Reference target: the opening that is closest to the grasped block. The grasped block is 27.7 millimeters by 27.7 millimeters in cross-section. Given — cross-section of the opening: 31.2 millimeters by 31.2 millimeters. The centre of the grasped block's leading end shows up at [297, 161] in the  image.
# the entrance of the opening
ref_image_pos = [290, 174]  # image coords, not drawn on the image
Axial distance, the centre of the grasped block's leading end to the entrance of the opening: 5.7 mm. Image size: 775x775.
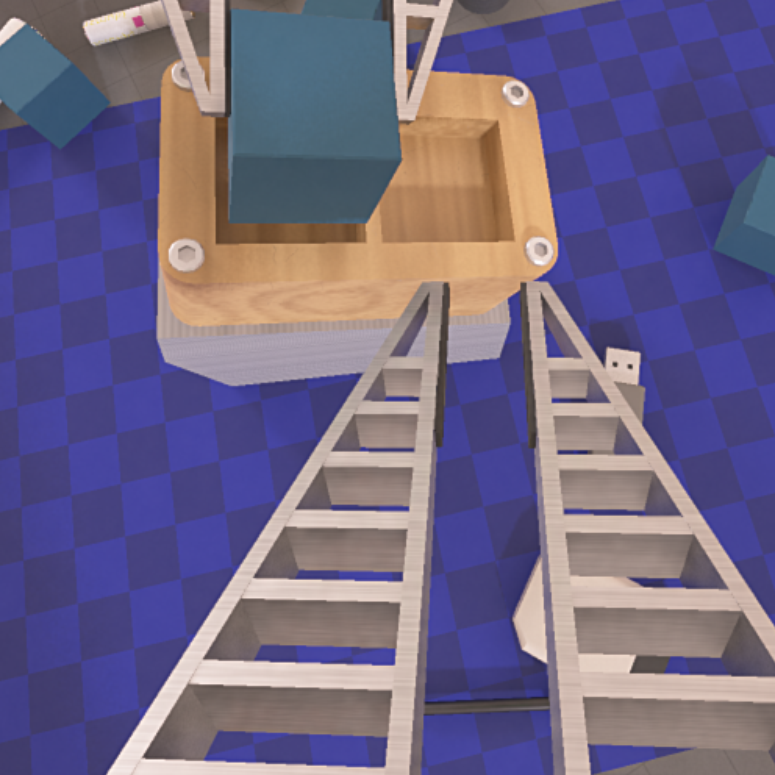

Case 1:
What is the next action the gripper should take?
It's lined up and straight, so slide it straight in.
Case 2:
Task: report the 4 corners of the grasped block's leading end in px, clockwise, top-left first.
[229, 101], [356, 107], [364, 222], [231, 222]
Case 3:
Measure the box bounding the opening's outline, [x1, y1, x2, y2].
[214, 107, 366, 244]
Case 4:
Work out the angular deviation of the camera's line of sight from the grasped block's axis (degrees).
25°
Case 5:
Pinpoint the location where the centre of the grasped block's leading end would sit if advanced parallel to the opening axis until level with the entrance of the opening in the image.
[294, 172]
